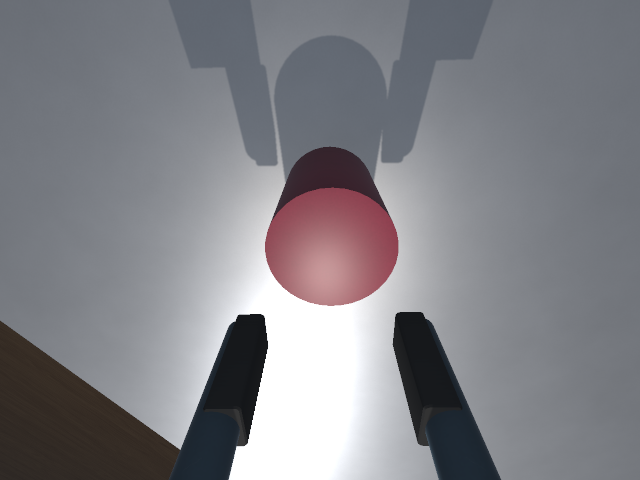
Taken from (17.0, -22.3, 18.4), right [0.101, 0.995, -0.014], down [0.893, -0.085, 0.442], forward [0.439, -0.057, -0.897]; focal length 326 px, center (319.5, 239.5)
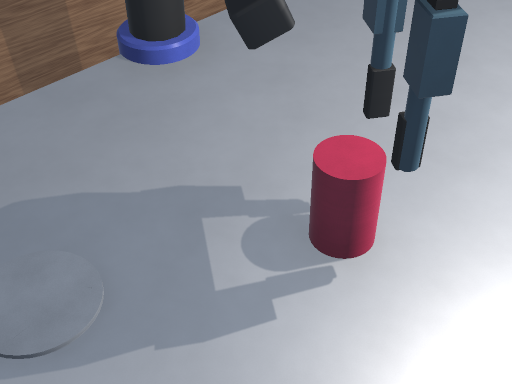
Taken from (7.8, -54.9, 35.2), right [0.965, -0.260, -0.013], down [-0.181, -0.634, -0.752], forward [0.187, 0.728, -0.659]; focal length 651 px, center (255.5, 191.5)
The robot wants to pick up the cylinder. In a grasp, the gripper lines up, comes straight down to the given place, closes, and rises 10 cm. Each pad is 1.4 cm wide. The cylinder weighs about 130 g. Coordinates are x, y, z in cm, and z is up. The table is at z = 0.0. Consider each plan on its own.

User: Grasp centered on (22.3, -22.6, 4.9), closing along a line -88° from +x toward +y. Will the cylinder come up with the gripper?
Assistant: No.

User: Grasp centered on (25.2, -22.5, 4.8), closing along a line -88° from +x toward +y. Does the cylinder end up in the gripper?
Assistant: No.
